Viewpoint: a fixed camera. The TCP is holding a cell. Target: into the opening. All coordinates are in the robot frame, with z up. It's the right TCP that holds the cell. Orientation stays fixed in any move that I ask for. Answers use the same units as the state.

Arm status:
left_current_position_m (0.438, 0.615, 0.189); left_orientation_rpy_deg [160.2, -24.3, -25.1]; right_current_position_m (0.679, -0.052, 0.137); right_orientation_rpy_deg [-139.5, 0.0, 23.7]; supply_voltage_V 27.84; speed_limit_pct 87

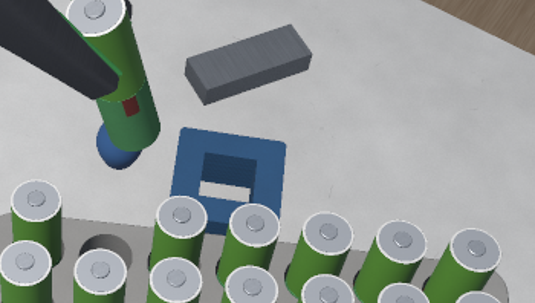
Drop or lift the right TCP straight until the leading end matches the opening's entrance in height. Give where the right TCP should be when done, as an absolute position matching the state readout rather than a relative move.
(0.679, -0.052, 0.079)

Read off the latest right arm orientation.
[-139.5, 0.0, 23.7]
